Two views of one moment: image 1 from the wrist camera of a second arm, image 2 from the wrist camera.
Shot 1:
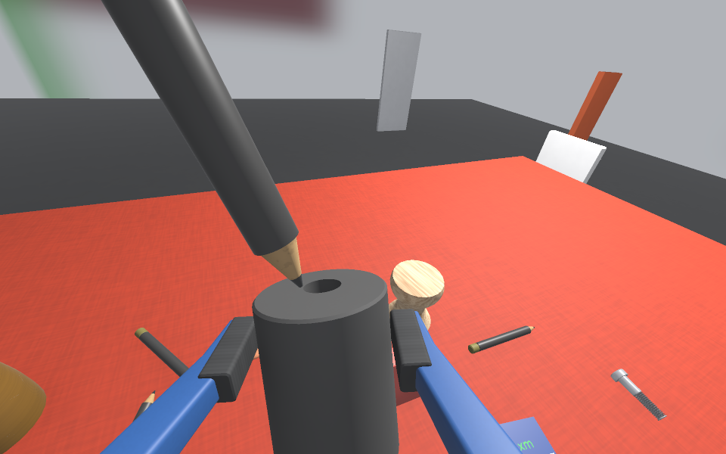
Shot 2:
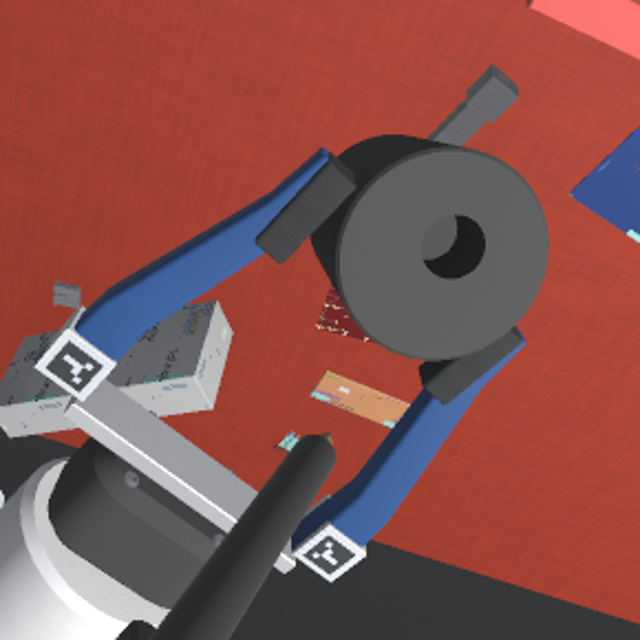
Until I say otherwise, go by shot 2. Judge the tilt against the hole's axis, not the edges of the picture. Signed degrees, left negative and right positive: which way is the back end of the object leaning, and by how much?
-21.7°
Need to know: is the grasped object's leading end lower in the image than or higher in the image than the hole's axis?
lower
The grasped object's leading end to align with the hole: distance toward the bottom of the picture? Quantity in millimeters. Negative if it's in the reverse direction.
-41.3
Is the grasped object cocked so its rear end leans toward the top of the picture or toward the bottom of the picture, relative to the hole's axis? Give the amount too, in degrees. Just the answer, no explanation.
down, 1.1 degrees
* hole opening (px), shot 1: (322, 285)
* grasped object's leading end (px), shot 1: (300, 286)
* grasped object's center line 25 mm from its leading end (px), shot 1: (245, 185)
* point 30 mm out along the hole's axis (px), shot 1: (314, 214)
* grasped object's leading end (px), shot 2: (328, 434)
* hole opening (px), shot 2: (453, 247)
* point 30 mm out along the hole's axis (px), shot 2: (490, 271)
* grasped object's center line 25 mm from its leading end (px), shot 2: (298, 479)
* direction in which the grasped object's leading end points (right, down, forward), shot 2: [0.34, -0.33, 0.88]
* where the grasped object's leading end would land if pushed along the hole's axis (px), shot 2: (320, 406)
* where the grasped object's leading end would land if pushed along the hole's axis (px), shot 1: (310, 363)
